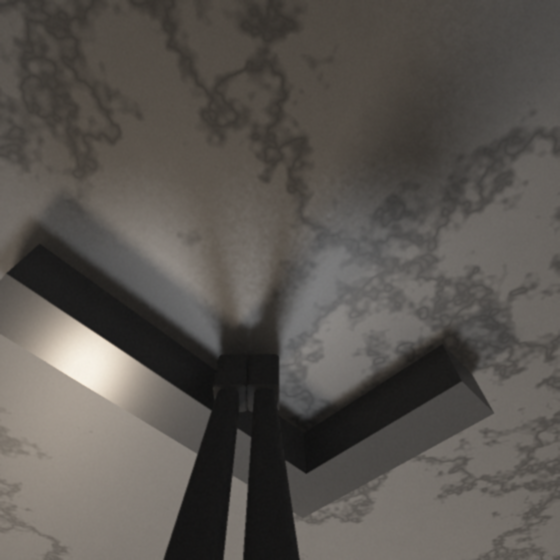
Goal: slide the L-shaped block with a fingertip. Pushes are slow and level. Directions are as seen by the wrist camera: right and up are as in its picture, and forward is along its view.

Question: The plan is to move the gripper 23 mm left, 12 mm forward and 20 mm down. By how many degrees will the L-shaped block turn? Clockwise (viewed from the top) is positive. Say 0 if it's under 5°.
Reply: -18

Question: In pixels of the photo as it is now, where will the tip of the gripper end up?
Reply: (186, 417)

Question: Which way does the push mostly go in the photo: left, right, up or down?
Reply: left

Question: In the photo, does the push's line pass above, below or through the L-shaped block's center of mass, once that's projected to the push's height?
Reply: Above it
